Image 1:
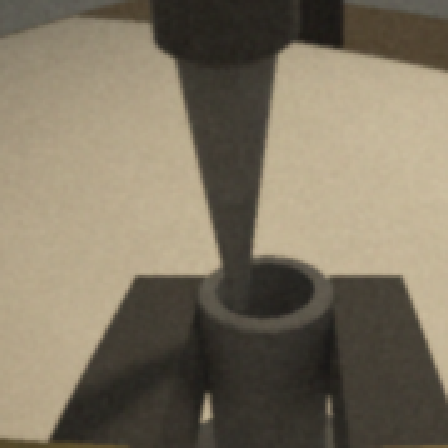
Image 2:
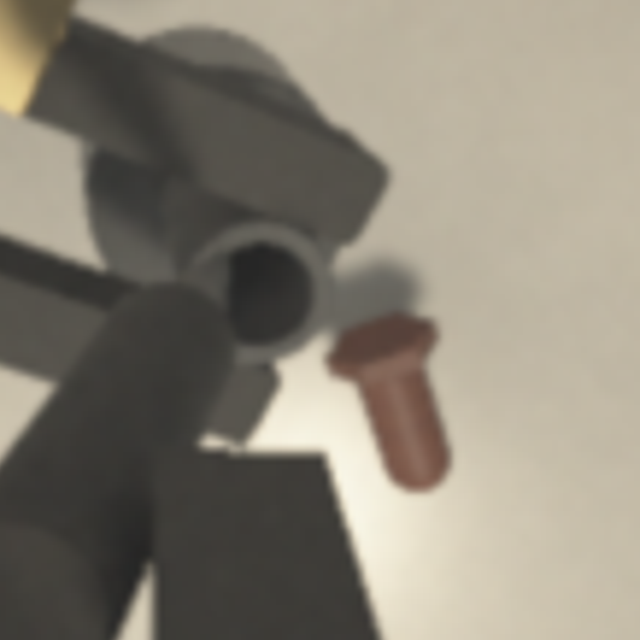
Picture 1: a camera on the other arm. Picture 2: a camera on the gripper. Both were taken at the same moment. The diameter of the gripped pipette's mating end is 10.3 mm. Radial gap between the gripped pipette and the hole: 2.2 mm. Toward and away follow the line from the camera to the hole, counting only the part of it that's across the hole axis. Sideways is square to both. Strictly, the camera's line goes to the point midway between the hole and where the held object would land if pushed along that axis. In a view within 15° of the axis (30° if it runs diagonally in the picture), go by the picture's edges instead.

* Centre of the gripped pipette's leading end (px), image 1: (238,305)
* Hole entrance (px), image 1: (265,289)
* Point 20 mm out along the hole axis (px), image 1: (261,162)
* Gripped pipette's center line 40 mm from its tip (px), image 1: (225,29)
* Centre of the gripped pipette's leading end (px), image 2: (221,256)
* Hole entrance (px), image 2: (259,295)
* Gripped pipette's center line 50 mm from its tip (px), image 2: (152,376)
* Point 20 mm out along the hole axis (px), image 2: (283,352)
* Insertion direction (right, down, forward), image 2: [-0.03, -0.43, 0.90]
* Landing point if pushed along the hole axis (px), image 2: (219,251)
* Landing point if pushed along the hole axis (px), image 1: (239,319)
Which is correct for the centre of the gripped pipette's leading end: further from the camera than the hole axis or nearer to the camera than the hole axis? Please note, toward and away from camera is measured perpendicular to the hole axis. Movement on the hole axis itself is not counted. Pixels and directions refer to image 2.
Nearer
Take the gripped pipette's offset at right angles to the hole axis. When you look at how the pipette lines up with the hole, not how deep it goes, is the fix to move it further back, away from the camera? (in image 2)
Yes
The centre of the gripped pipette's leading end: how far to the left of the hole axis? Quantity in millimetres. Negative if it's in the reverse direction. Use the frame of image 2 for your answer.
3
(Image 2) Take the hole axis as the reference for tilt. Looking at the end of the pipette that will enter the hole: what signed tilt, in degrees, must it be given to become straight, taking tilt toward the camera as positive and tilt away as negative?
10°
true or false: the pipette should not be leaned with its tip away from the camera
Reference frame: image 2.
true
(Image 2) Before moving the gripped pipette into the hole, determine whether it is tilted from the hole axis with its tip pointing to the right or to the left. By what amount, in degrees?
Right, 11 degrees
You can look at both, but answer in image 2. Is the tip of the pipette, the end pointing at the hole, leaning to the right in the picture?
Yes
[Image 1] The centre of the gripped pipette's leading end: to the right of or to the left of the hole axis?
Left
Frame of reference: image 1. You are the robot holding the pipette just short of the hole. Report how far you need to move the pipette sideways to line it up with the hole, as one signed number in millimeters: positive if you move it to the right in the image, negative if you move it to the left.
+4 mm
